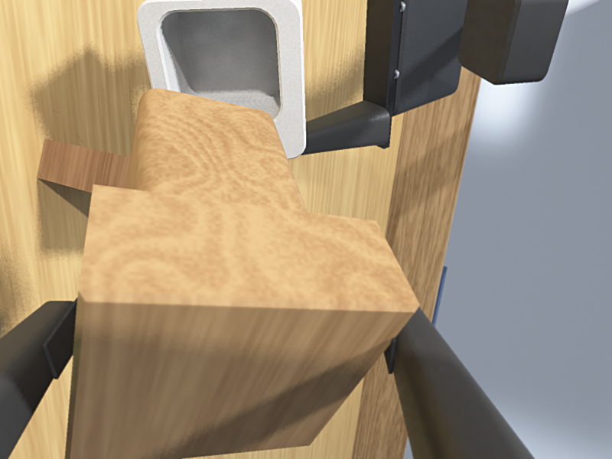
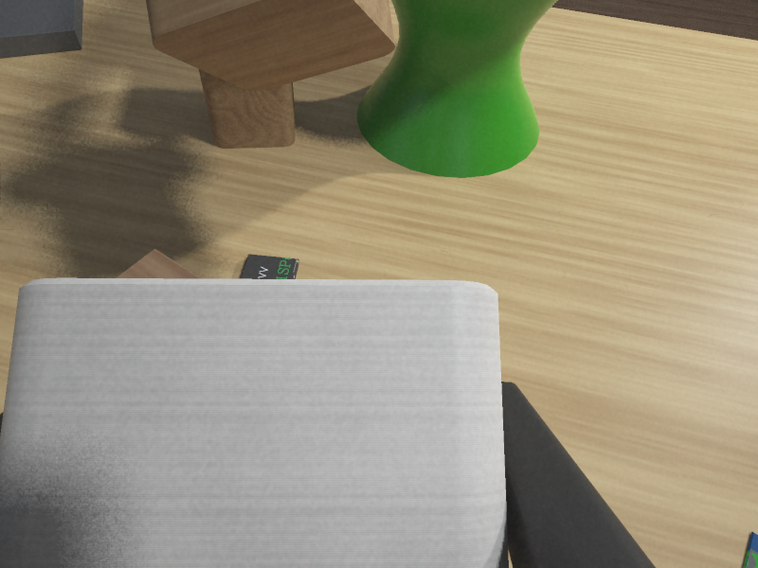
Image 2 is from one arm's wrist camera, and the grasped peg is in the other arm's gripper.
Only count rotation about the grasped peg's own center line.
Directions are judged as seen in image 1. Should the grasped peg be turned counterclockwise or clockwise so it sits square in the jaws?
Counterclockwise
